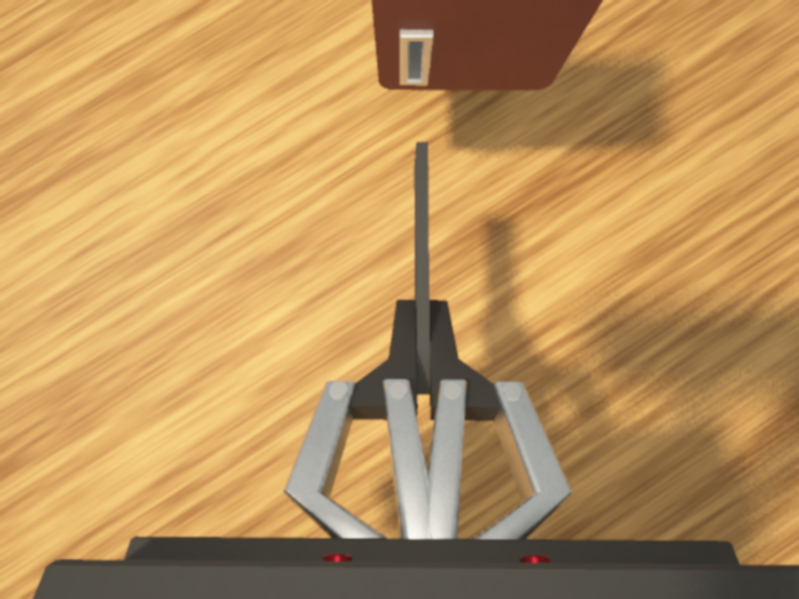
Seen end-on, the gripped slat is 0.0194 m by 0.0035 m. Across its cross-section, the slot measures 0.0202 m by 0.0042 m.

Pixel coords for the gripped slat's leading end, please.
(420, 154)
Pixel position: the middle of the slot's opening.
(415, 63)
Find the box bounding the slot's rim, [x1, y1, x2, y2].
[408, 42, 423, 81]
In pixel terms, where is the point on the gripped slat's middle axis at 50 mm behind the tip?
(421, 316)
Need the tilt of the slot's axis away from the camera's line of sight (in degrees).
57.4 degrees
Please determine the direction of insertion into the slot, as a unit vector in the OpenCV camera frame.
[0.00, -1.00, 0.07]
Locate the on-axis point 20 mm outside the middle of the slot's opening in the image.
(415, 123)
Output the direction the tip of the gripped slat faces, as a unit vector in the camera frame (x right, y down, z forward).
[0.00, -1.00, 0.07]
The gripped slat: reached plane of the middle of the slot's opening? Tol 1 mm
No
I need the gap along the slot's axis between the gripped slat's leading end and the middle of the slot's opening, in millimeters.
31.1 mm
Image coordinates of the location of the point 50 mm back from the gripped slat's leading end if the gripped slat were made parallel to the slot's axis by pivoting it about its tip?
(420, 316)
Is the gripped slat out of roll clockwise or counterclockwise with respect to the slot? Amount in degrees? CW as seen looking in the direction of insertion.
0.0 degrees
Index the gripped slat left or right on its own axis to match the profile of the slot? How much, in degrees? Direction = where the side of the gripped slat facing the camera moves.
0.0 degrees
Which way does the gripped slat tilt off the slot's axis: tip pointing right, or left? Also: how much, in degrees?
Left, 0.4 degrees
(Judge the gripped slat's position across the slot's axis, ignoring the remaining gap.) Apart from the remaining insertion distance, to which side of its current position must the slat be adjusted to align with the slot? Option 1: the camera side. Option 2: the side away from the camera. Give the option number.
2
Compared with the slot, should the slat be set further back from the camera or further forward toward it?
Further back
